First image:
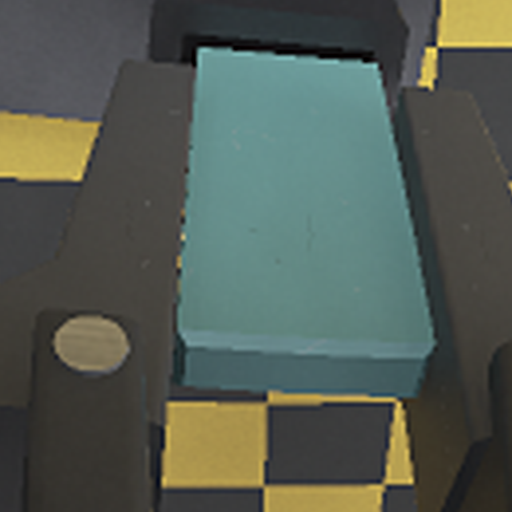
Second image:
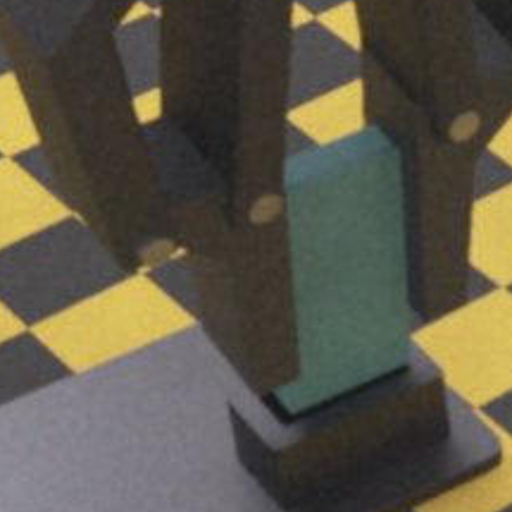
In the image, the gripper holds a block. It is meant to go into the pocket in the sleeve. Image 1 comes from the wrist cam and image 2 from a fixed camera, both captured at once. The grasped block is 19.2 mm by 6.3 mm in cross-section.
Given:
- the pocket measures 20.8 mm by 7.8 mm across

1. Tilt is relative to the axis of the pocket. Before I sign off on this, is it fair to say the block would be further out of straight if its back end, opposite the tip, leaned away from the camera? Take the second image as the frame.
No
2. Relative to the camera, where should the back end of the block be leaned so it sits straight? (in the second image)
Away from the camera
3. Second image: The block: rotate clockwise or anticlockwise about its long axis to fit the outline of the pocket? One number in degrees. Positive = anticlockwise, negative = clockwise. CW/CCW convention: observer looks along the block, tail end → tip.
0
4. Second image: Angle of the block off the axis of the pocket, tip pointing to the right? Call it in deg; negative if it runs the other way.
-3
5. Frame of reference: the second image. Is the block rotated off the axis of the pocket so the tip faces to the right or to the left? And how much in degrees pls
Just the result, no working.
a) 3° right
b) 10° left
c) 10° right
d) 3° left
d
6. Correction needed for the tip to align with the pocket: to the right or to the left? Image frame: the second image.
left
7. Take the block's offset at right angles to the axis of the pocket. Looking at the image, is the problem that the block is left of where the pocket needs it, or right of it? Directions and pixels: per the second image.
It's right of it.
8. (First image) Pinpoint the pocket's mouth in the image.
[274, 74]
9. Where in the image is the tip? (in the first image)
[284, 76]
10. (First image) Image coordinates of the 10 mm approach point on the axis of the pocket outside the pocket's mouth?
[277, 117]
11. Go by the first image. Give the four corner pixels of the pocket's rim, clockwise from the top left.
[182, 32], [374, 51], [363, 114], [176, 97]
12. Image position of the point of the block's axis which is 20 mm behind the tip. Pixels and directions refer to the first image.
[291, 190]
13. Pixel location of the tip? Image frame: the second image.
[341, 377]
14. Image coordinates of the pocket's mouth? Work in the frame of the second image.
[335, 384]
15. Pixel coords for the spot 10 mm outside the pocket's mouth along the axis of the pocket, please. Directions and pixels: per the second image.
[327, 330]
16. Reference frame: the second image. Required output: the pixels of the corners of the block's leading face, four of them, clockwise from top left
[278, 392], [386, 344], [402, 364], [294, 412]
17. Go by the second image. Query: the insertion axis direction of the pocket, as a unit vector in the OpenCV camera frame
[-0.03, 0.73, 0.69]
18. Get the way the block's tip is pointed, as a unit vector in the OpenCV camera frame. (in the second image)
[-0.11, 0.66, 0.74]
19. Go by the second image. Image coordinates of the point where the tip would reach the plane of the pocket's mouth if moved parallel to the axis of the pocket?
[341, 380]
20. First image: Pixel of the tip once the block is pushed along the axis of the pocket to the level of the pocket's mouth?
[284, 74]
